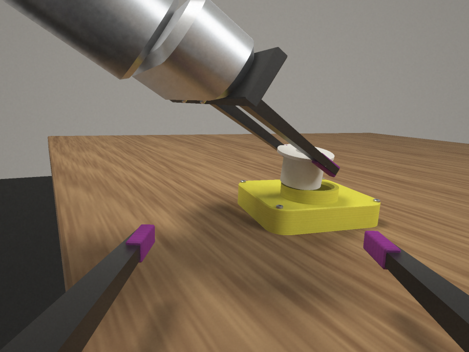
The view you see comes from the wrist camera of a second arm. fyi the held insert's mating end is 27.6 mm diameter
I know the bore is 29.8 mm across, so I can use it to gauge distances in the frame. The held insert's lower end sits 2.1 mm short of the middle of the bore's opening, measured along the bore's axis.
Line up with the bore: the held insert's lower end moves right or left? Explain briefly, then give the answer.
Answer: Lower end at (300, 182), bore at (309, 184)
Gap along the axis ≈ 2.1 mm
Pushed straight in, it lands at (300, 185)
Its miss has a component of 9.5 px left
Scale that way ≈ 1.49 px/mm
Offset = 9.5 / 1.49 = 6.4 mm
Answer: Right

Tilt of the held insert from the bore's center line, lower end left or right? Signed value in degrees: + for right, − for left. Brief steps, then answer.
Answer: Lower end at (300, 182)
10 mm back along its center line: (302, 168)
If it were straight, that would be at (301, 167)
The difference has a component of 1.2 px right
At about 1.51 px/mm, that's 1.2 / 1.51 = 0.8 mm
Its top leans asin(0.8 / 10) = 5° that way, so its lower end points left
Answer: -5

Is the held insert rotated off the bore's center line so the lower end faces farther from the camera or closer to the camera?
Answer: Farther
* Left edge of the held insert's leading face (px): (280, 178)
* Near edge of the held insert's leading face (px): (299, 189)
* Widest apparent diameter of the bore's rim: 44 px
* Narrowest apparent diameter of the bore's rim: 10 px
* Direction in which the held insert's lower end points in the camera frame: [-0.10, 0.94, 0.33]
